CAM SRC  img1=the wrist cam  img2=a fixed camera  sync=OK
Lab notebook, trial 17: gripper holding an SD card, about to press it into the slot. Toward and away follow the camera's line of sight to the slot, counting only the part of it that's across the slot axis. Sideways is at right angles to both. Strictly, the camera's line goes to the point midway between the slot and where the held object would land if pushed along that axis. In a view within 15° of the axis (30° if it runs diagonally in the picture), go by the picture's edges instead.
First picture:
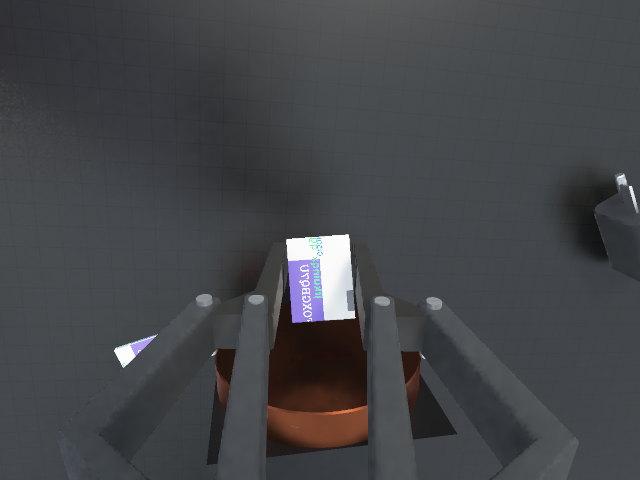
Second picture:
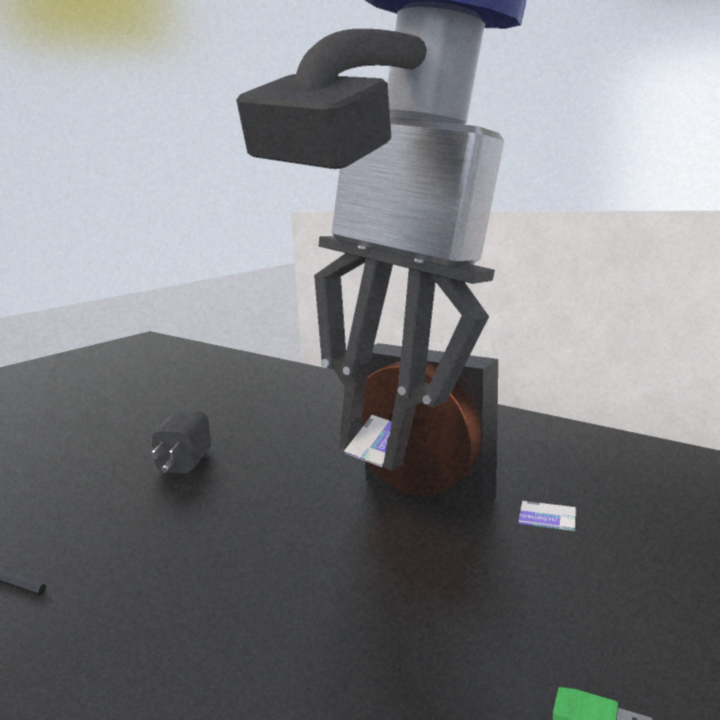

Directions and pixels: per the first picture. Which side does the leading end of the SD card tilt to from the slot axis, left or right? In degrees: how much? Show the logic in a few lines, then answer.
Leading end at (323,320)
30 mm back along its center line: (318,242)
If it were straight, that would be at (323,246)
The difference has a component of 5.9 px left
At about 2.68 px/mm, that's 5.9 / 2.68 = 2.2 mm
Its back end leans asin(2.2 / 30) = 4° that way, so its leading end points right
Answer: Right, 4°
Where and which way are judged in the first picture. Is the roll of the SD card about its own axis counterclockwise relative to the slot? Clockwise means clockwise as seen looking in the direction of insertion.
No
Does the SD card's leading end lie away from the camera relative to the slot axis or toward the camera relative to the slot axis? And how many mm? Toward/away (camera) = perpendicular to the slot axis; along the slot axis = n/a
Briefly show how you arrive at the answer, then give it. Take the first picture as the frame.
The first picture: leading end at (323,320), slot at (321,355)
The second picture: leading end at (389,421), slot at (406,419)
Let g be the gap along the axis, d the offset away from the first picture's camera, and s the offset to the right in the first picture
s ≈ 0.8 mm
In the first picture it looks 13.1 mm out along the axis: 0.84 g + 0.54 d = 13.1
In the second picture it looks -4.3 mm across the axis (down is positive): 0.68 d - 0.73 s = -4.3
Solving: g = 19.1 mm, d = -5.5 mm
Answer: Toward, 5.5 mm
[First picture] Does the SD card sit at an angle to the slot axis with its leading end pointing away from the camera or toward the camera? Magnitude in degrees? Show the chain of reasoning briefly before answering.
If it were straight, the SD card would be seen about 61° from end-on
It's seen about 82° from end-on
Its back end leans 82 - 61 = 21° away from the camera, so its leading end points toward the camera
Answer: Toward, 21°
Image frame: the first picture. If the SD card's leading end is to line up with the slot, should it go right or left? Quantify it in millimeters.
Left, 0.8 mm
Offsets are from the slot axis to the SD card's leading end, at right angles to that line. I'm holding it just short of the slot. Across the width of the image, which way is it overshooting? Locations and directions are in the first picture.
To the right.
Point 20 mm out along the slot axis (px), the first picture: (321,311)
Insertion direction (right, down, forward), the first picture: [0.00, 0.95, 0.31]
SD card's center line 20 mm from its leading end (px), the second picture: (373,444)
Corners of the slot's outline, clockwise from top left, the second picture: (388,413), (425,420), (425,426), (388,419)
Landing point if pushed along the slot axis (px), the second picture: (406,411)
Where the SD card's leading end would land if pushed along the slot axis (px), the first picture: (323,363)
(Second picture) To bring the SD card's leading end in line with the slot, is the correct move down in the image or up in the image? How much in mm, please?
Down, 4.3 mm
